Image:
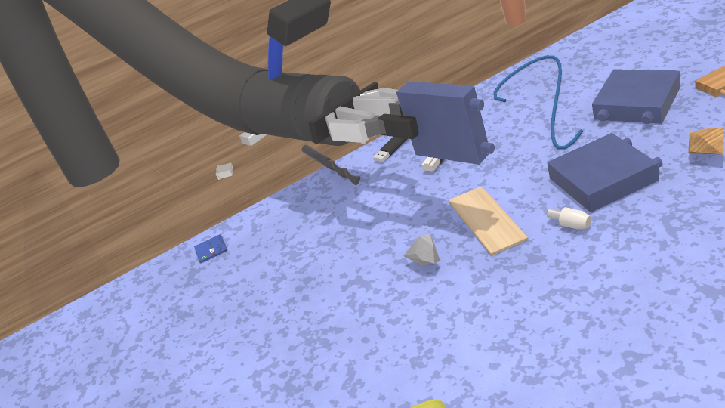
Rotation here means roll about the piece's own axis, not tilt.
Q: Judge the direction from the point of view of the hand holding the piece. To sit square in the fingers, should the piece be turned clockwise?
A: No
